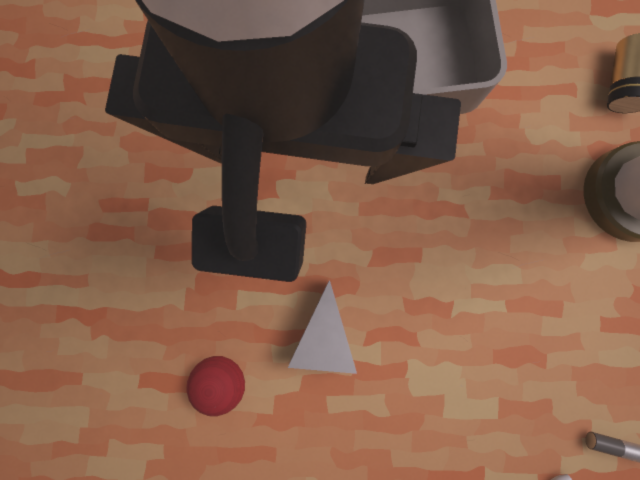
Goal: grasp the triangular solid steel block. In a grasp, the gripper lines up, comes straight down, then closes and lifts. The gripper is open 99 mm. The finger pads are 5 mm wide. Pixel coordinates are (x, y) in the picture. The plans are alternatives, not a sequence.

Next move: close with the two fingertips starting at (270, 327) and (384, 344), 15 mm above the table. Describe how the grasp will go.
It's held firmly, and lifts cleanly.

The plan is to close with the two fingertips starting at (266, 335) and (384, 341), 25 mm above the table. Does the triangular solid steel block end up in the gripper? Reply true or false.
true

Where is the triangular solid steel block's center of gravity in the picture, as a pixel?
(324, 337)

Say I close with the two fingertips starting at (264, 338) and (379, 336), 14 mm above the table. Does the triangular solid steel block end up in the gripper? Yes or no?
Yes

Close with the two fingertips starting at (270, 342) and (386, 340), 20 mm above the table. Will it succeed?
Yes

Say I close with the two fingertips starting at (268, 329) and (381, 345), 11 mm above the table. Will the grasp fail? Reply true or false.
false

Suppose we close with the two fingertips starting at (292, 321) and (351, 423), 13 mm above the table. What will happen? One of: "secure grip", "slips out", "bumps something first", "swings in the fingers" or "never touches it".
slips out

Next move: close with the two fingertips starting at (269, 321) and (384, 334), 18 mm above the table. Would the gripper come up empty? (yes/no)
no
